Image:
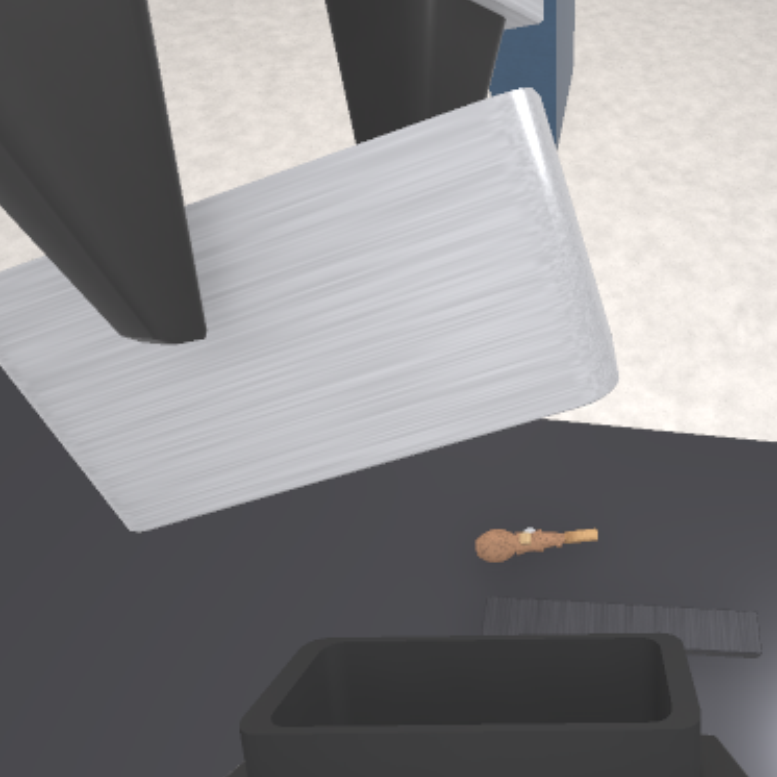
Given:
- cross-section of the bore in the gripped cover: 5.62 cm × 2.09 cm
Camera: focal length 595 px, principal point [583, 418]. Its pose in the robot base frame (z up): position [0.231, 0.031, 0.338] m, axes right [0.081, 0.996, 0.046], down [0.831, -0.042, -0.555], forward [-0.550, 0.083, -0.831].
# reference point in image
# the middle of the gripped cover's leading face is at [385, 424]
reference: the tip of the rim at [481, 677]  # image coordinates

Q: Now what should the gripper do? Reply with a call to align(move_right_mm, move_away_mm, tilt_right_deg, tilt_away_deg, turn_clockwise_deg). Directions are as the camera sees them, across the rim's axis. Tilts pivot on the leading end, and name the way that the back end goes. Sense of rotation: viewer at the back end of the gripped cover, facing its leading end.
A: align(9.2, -3.2, 19, 9, -1)

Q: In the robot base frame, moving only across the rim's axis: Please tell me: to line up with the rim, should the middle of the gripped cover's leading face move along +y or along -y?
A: +y

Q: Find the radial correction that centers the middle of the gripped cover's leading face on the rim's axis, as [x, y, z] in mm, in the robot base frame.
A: [1.0, 9.6, 1.0]

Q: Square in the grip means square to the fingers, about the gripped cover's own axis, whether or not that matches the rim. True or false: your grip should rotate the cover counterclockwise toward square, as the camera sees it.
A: False

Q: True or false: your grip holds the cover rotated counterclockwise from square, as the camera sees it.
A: True

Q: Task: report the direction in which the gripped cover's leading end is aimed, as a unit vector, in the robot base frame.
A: [0.51, 0.29, -0.81]

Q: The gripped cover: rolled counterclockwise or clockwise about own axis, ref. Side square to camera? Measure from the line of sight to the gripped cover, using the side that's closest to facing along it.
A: Clockwise

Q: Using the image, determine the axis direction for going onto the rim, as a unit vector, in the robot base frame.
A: [0.71, 0.00, -0.71]
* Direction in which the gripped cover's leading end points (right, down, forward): [0.29, 0.86, 0.42]
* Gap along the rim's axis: 34 mm
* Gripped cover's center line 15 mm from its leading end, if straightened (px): [373, 298]
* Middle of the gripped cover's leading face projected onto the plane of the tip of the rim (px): [408, 676]
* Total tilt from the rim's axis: 21°
